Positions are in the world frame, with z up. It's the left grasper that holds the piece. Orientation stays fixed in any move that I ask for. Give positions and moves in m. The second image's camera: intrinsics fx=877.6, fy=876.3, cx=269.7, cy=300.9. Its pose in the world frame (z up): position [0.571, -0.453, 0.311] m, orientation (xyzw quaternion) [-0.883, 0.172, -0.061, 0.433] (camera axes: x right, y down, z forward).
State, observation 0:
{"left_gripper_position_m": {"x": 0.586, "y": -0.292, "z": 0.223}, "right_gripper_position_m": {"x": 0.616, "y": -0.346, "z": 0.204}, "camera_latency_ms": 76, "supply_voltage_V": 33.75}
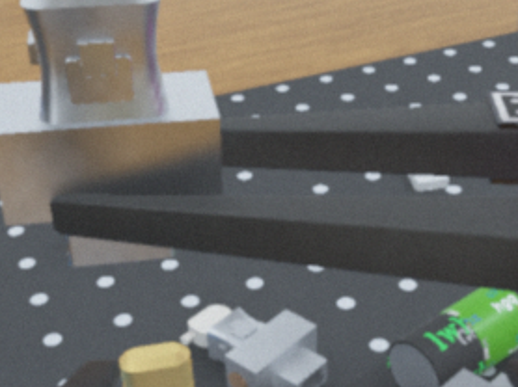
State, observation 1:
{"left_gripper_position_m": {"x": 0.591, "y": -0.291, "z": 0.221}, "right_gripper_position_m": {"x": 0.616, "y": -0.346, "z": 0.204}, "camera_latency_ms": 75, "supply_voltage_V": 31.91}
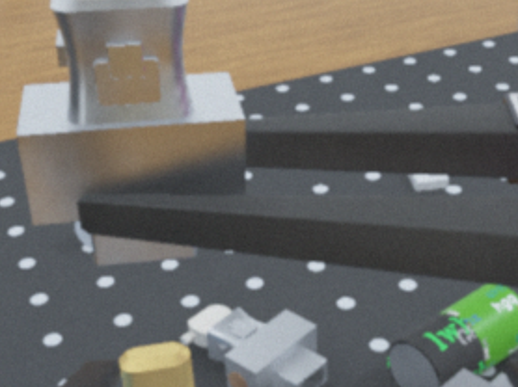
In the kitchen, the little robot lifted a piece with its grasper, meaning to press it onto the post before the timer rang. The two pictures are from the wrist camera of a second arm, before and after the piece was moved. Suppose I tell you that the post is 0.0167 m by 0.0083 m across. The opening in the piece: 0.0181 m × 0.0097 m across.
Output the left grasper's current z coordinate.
0.221
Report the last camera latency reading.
75 ms
